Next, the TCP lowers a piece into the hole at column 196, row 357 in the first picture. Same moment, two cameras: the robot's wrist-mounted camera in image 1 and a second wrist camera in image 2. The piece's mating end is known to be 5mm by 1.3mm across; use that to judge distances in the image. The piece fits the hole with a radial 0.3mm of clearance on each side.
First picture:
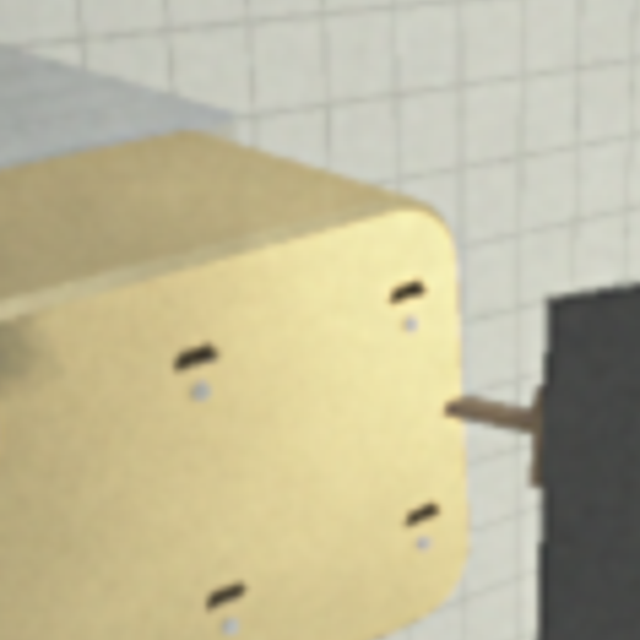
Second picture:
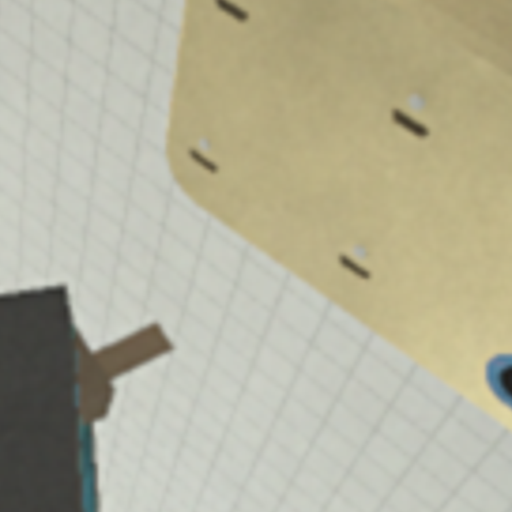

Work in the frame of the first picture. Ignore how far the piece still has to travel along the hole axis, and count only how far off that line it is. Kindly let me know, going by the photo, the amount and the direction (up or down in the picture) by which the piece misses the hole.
Up, 6.1 mm
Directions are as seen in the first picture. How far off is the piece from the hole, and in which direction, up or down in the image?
6.1 mm up
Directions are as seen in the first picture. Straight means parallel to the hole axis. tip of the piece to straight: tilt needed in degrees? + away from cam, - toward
+13°
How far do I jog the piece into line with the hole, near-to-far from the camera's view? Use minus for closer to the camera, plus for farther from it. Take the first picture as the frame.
-9.8 mm
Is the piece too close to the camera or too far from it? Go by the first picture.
Too far
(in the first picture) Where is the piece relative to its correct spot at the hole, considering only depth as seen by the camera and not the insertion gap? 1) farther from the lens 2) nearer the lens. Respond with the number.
1
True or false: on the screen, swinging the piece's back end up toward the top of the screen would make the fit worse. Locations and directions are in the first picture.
True
